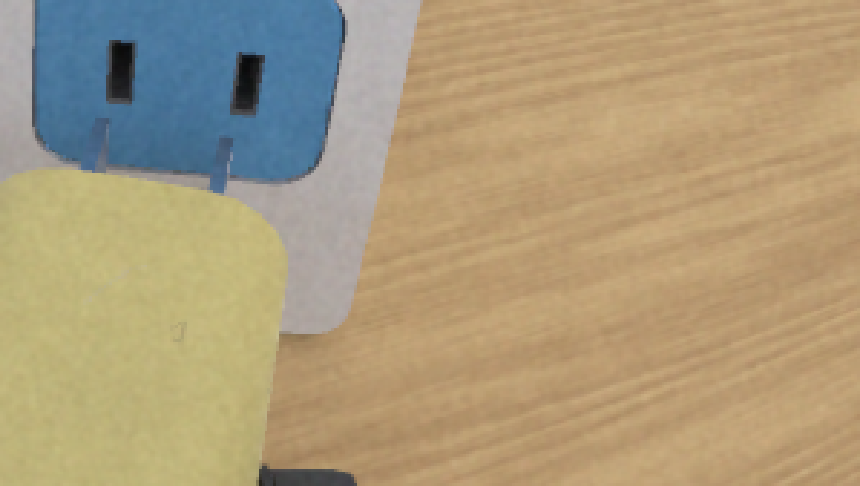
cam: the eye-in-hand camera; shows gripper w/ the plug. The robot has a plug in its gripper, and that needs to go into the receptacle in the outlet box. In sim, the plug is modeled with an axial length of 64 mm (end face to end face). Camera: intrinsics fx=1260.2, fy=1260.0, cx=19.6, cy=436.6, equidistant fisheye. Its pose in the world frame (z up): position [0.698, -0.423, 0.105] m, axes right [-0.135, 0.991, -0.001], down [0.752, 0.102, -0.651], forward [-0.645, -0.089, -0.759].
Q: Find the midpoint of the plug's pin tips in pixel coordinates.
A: (163, 148)
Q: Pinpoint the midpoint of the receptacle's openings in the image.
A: (184, 78)
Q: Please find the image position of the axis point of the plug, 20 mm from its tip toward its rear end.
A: (129, 281)
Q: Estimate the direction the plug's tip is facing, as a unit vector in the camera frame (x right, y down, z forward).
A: [0.23, -0.77, 0.59]
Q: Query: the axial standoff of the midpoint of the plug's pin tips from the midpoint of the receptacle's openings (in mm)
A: 1.7
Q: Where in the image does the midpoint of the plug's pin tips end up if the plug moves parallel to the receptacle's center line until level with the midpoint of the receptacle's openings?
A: (163, 139)
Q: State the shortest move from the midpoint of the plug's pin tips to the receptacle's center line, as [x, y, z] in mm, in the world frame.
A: [0.0, 1.5, 7.8]
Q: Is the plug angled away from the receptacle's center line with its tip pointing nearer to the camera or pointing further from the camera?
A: Nearer
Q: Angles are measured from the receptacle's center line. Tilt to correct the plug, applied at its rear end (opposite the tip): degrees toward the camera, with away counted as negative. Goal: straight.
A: 3°
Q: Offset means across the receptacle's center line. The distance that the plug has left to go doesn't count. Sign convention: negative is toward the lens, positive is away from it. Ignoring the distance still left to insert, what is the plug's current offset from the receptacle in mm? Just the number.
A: 7.7
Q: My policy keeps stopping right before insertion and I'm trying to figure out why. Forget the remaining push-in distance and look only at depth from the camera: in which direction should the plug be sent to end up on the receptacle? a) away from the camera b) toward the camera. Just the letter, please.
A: b
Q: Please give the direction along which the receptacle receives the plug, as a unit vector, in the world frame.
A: [-1.00, 0.00, 0.00]
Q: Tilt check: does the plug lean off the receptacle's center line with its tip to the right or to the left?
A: Right
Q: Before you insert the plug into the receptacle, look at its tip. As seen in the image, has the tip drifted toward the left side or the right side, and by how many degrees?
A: The right side, 6 degrees
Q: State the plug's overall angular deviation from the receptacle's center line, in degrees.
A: 7
